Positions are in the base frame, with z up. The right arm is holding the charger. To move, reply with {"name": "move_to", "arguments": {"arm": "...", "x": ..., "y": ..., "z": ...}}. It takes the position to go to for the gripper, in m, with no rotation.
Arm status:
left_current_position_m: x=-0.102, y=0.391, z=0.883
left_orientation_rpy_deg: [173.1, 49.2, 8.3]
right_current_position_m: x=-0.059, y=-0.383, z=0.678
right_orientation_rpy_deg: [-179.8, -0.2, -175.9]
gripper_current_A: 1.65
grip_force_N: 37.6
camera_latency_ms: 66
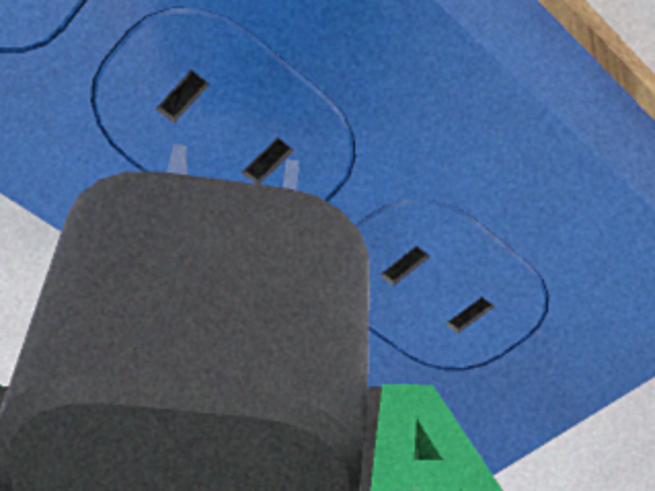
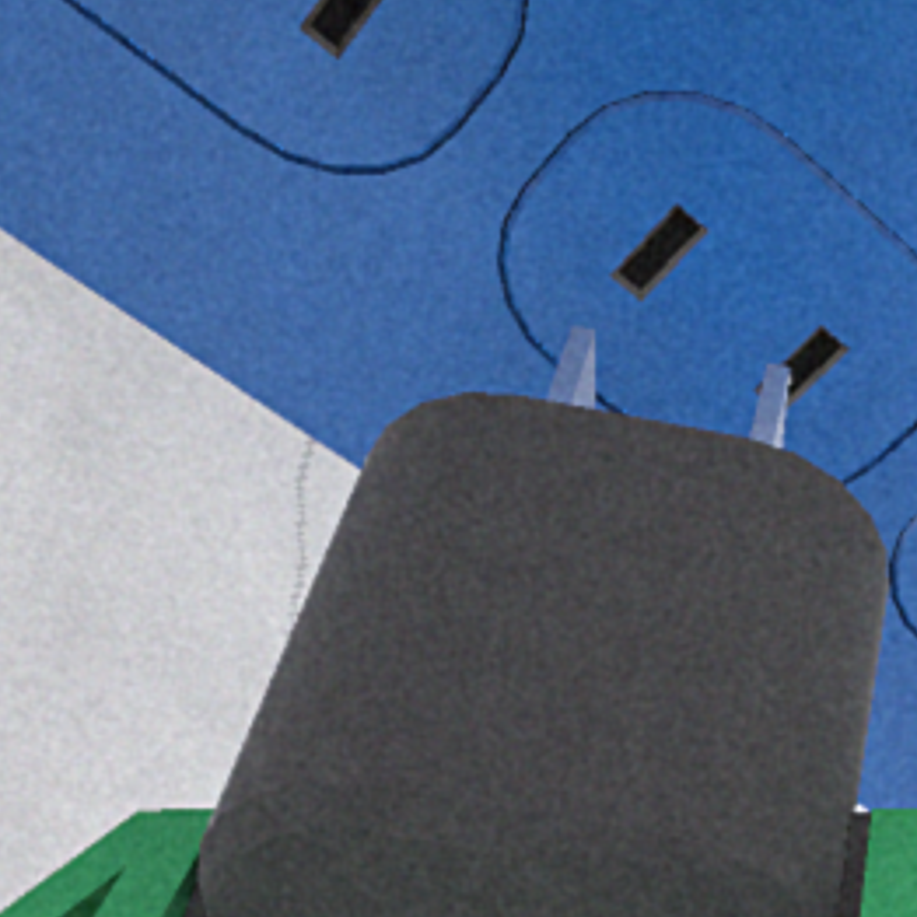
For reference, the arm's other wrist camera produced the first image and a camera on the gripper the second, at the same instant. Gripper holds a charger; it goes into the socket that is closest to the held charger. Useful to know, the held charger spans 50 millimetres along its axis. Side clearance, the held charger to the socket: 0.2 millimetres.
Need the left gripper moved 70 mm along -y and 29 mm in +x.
{"name": "move_to", "arguments": {"arm": "left", "x": -0.073, "y": 0.321, "z": 0.883}}
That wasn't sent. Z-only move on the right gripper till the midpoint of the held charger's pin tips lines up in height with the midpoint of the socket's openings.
{"name": "move_to", "arguments": {"arm": "right", "x": -0.059, "y": -0.383, "z": 0.669}}
